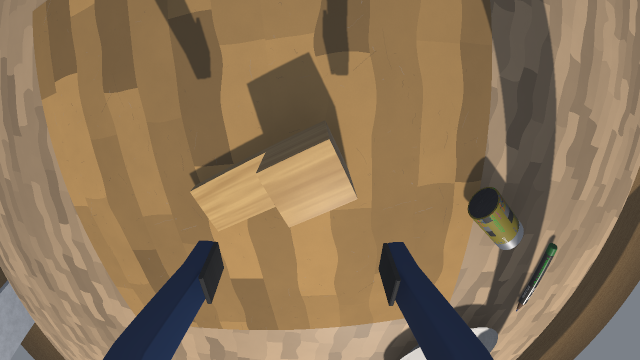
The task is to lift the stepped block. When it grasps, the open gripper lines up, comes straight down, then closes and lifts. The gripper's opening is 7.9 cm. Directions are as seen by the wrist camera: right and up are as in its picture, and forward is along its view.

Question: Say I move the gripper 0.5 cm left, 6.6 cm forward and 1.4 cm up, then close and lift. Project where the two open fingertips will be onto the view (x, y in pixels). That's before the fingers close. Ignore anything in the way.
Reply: (245, 212) and (355, 213)

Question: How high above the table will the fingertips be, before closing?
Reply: 2.4 cm

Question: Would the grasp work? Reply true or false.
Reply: false
